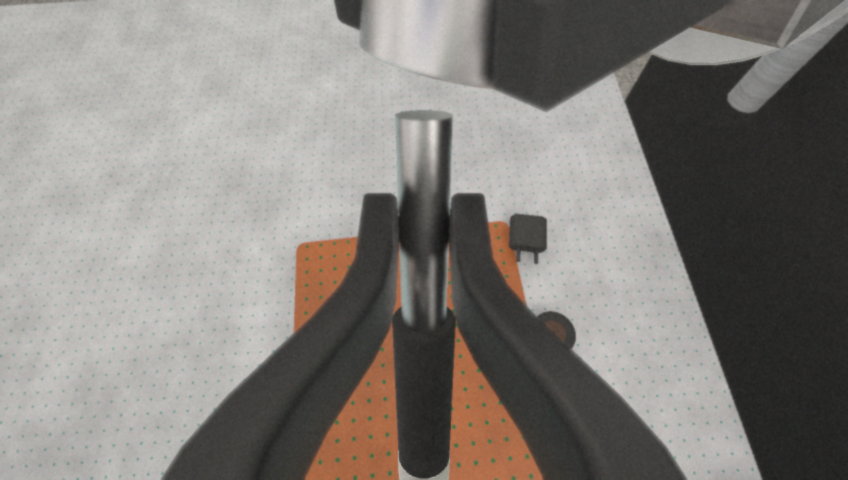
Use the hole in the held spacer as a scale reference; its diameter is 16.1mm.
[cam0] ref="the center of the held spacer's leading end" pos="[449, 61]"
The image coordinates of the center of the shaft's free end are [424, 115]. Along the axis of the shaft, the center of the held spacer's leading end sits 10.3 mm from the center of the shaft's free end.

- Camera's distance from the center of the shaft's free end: 8.2 cm
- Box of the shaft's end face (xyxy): [395, 110, 452, 120]
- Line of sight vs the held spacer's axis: 80°
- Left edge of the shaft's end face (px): [395, 114]
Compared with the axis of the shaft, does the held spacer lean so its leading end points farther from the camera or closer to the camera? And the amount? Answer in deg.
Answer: 7° farther
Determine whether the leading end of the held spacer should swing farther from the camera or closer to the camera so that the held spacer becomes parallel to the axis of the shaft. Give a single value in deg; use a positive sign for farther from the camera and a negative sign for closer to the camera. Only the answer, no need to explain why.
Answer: -7
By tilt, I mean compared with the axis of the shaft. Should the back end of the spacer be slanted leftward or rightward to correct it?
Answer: It should be slanted leftward.
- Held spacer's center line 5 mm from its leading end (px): [456, 28]
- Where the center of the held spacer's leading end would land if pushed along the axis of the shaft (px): [448, 123]
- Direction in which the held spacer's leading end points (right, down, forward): [-0.19, 0.80, 0.56]
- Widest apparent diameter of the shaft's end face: 58 px
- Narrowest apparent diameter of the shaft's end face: 11 px
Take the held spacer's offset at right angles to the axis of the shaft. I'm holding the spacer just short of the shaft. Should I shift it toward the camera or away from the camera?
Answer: I should shift it away from the camera.
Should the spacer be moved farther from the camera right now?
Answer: Yes
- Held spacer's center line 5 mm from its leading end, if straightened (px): [450, 28]
